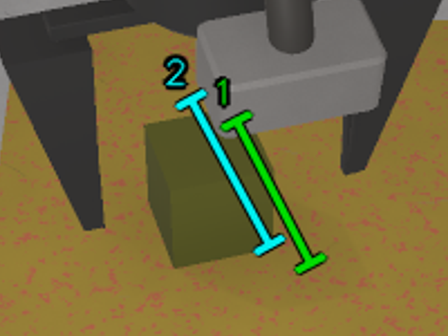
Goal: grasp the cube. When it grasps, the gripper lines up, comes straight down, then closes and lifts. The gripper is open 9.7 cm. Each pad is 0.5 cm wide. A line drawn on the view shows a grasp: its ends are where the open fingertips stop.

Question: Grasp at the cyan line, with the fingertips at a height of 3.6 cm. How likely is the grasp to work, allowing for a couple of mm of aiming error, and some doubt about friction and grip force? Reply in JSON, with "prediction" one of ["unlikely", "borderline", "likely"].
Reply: {"prediction": "likely"}
